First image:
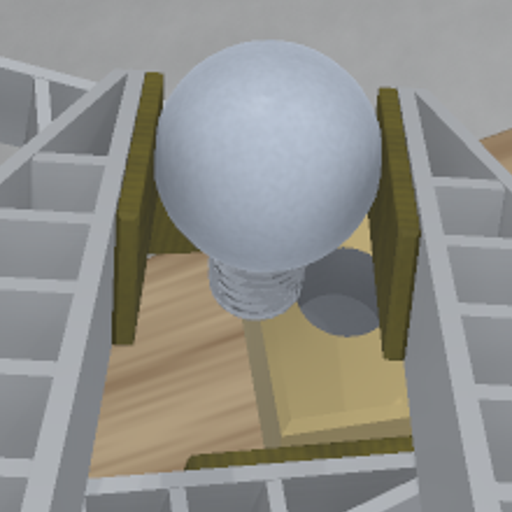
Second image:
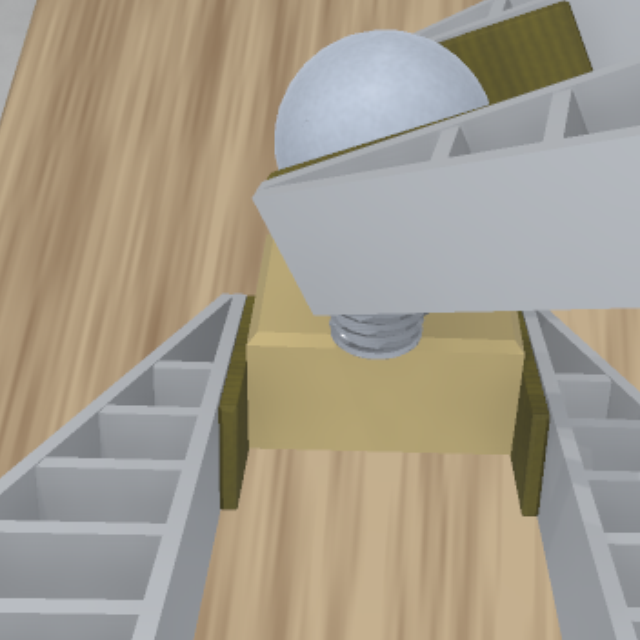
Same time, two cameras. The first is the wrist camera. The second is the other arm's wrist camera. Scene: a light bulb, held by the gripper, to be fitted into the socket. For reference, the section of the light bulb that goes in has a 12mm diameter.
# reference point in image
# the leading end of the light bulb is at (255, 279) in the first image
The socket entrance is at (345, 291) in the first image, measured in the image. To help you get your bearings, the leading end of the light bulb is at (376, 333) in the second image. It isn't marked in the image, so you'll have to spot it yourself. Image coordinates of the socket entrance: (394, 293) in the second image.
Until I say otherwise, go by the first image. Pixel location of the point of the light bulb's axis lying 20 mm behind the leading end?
(264, 189)

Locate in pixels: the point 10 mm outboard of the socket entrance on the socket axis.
(353, 249)

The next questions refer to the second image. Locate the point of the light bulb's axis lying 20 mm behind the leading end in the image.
(383, 195)

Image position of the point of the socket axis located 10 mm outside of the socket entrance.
(398, 230)

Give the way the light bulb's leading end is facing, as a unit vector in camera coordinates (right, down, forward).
[-0.08, 0.85, 0.52]

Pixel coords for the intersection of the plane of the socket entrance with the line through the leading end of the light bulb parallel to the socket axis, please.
(375, 341)

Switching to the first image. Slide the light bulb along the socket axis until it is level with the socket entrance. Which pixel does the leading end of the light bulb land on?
(254, 285)

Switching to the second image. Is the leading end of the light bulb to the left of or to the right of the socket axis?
left

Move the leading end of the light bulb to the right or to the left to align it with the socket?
right

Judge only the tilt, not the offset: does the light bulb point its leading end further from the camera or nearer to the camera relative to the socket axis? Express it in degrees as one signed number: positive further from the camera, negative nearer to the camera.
0

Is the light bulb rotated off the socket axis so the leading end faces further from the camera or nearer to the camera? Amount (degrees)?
0°

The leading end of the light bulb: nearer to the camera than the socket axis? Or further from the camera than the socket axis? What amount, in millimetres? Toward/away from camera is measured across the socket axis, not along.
11 mm nearer

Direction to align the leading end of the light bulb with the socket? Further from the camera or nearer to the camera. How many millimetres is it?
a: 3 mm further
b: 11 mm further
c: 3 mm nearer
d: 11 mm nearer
b
